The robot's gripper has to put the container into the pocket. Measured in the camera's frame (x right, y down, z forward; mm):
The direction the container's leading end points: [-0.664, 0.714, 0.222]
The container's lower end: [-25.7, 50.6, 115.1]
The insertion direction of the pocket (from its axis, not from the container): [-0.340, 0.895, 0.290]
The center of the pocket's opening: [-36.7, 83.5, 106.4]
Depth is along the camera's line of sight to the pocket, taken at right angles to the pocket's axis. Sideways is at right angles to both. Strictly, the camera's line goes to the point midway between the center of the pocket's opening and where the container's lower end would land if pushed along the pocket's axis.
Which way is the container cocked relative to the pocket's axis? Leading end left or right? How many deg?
Left, 22°

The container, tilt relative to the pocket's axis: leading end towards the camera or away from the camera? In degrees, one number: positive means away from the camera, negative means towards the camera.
-2

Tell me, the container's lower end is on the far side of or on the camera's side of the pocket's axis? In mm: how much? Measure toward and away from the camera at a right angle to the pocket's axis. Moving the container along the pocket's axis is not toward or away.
Far side, 18 mm
